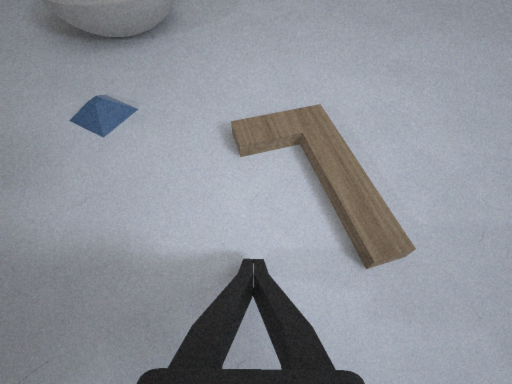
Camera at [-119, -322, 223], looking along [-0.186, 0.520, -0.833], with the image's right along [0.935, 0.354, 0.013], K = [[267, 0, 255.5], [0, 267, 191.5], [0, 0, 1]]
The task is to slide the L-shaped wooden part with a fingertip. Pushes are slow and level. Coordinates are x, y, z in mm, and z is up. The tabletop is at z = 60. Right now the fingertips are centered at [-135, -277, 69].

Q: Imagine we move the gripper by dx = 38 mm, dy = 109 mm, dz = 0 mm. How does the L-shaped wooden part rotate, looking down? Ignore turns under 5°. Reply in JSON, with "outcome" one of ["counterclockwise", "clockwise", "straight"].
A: {"outcome": "counterclockwise"}
